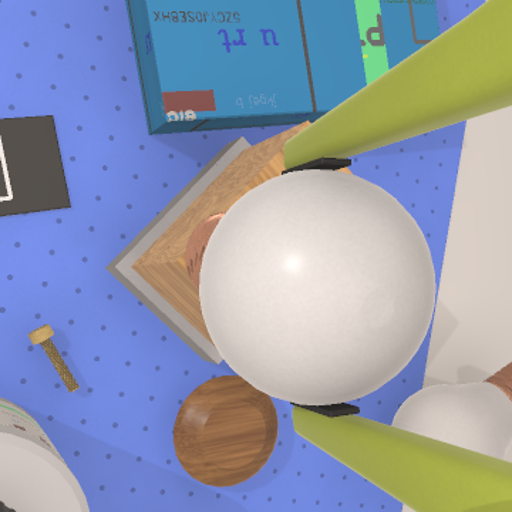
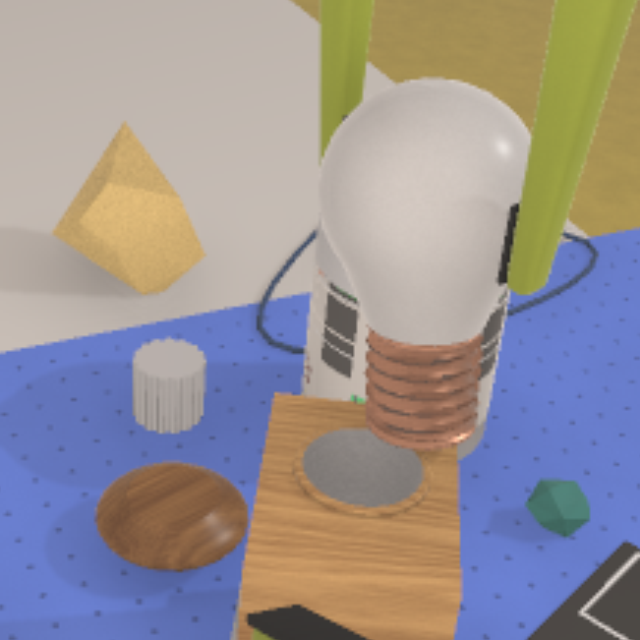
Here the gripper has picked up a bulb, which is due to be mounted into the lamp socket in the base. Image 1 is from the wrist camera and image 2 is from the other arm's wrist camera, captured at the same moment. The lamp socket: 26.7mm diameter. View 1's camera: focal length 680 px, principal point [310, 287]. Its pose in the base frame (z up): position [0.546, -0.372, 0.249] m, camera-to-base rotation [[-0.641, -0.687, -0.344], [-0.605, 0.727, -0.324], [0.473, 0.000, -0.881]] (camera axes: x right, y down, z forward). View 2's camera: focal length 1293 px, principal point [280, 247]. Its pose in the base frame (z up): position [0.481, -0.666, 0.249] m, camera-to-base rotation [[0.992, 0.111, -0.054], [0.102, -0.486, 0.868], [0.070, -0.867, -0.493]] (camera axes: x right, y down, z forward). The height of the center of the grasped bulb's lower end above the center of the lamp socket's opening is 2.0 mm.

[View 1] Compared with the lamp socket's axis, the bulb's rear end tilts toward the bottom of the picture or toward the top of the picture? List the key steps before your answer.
Leading end at [228, 256]
50 mm back along its center line: [305, 283]
If it were straight, that would be at [313, 246]
The difference has a component of 35.2 px toward the bottom of the picture
At about 4.67 px/mm, that's 35.2 / 4.67 = 7.5 mm
Its rear end leans asin(7.5 / 50) = 9° that way, so its leading end points toward the top of the picture
Answer: Down
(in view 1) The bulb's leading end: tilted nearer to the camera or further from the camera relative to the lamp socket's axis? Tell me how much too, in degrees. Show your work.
Leading end at [228, 256]
50 mm back along its center line: [305, 283]
If it were straight, that would be at [313, 246]
The difference has a component of 10.7 px nearer to the camera
At about 4.12 px/mm, that's 10.7 / 4.12 = 2.6 mm
Its rear end leans asin(2.6 / 50) = 3° that way, so its leading end points further from the camera
Answer: 3 degrees further
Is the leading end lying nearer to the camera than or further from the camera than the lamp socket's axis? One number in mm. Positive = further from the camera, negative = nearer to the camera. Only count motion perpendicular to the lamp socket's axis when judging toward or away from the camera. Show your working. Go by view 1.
View 1: leading end at [228, 256], lamp socket at [286, 249]
View 2: leading end at [420, 424], lamp socket at [362, 466]
Let g be the gap along the axis, d the offset away from view 1's camera, and s the offset downward in view 1
s ≈ 0.0 mm
In view 1 it looks -16.4 mm out along the axis: 0.44 g + 0.9 d = -16.4
In view 2 it looks 11.2 mm out along the axis: 0.78 g - 0.5 d + 0.38 s = 11.2
Solving: g = 2.0 mm, d = -19.2 mm
Answer: -19.2
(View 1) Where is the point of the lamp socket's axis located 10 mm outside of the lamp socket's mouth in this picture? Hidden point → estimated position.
[302, 247]
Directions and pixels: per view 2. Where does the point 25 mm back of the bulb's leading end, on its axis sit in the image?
[424, 324]
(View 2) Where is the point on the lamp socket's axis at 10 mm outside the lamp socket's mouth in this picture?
[367, 429]
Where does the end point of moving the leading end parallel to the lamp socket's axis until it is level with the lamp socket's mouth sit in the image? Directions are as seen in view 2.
[419, 431]
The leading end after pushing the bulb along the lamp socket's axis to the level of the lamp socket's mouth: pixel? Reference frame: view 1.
[225, 256]
